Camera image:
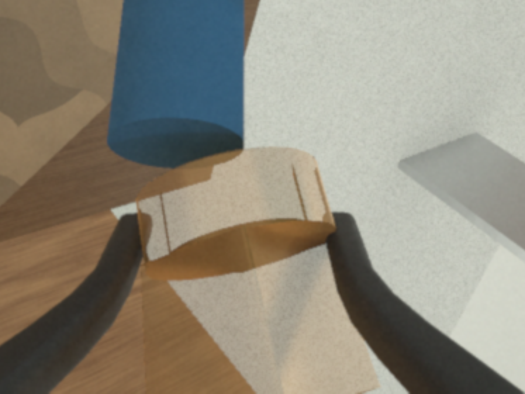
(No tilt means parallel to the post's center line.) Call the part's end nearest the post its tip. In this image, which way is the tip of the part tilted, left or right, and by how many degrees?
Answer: Left, 12.3 degrees

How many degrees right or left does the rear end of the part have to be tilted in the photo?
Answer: 12.3° left.

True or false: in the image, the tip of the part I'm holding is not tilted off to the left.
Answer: False

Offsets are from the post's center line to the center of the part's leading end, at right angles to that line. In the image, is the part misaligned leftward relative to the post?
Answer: No

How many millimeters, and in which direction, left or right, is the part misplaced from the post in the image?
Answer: 8.0 mm, right

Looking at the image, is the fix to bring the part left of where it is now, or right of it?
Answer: The fix is to bring it left.

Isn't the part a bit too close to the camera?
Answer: No

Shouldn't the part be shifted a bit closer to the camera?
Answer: Yes
